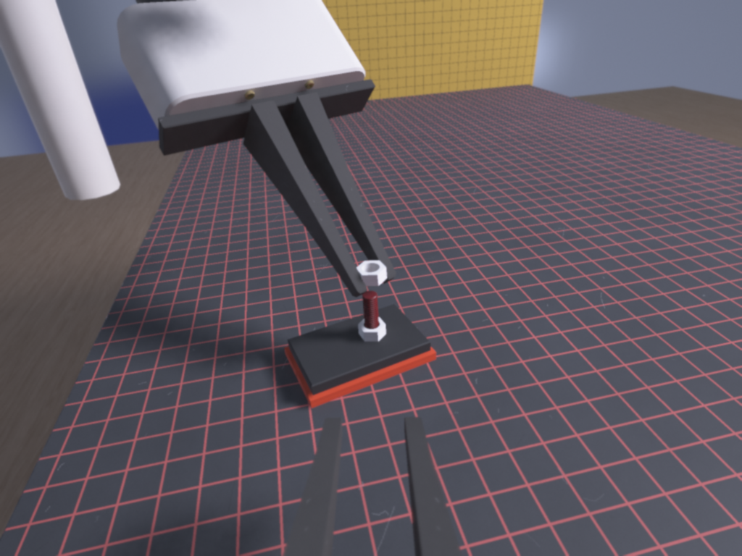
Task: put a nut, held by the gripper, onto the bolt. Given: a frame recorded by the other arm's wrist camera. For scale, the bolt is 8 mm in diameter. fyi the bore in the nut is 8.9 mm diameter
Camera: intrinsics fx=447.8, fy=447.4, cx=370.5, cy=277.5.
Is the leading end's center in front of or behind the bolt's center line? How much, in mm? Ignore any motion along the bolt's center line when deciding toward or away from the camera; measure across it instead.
2.4 mm in front
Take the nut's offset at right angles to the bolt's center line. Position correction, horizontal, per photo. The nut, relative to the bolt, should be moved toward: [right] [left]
Left
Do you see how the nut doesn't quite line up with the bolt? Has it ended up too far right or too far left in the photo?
It's ended up too far right.
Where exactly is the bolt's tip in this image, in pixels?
(369, 294)
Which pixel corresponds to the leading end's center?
(372, 279)
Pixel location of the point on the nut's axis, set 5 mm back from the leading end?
(371, 270)
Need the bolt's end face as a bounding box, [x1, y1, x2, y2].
[362, 290, 377, 298]
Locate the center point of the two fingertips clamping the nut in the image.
(376, 286)
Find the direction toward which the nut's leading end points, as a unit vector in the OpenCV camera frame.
[0.09, 0.83, 0.55]
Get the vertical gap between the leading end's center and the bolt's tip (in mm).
10.8
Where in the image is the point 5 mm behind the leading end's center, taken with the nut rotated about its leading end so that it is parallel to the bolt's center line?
(371, 270)
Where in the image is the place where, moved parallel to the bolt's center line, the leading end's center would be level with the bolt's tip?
(373, 296)
